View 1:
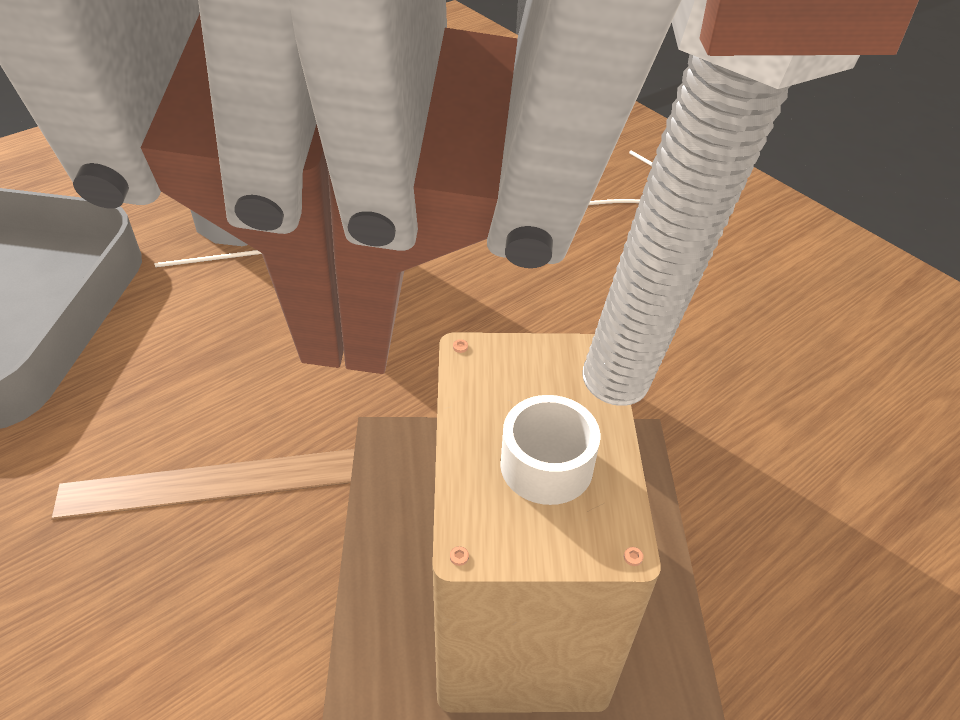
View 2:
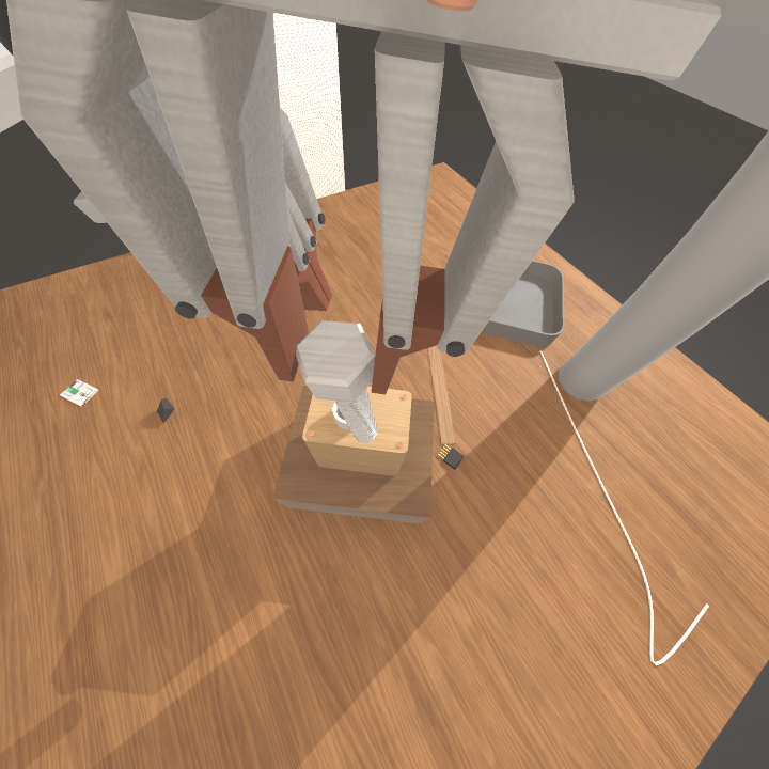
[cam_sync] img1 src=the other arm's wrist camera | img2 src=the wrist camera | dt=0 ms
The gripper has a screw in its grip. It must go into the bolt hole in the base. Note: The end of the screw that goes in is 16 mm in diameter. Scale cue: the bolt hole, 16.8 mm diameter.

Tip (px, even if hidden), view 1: (615, 378)
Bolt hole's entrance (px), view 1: (551, 431)
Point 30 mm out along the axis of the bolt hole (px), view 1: (566, 333)
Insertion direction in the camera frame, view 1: [-0.03, 0.69, 0.73]
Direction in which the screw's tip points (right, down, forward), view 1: [-0.11, 0.61, 0.79]
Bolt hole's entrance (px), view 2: (348, 408)
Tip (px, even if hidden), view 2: (365, 431)
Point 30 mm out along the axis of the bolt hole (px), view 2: (346, 387)
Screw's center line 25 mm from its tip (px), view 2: (360, 419)
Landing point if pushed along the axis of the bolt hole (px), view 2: (365, 432)
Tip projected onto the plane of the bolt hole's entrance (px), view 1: (613, 386)
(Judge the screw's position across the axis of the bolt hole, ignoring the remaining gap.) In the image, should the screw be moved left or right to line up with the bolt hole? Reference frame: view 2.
Left
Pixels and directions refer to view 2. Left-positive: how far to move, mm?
9.9 mm
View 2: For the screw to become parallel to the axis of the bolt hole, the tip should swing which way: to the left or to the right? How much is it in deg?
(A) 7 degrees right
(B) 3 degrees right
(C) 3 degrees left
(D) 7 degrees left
D
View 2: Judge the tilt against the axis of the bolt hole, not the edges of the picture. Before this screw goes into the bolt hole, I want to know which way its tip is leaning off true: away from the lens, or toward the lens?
Away from the lens
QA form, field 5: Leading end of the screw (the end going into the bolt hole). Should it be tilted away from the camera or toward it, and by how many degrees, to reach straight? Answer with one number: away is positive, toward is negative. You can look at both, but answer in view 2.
-3°
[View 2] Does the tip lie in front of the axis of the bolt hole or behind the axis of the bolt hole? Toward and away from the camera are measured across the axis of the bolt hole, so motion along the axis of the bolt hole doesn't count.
In front
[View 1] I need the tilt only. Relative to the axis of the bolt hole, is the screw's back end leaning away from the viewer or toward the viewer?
Toward
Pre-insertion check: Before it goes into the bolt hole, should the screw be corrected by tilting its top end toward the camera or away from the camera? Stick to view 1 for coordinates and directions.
Its top end should be tilted 5° away from the camera.
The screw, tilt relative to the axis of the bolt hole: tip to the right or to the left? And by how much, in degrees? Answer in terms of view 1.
6 degrees left
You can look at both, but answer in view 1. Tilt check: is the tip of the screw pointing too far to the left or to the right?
left
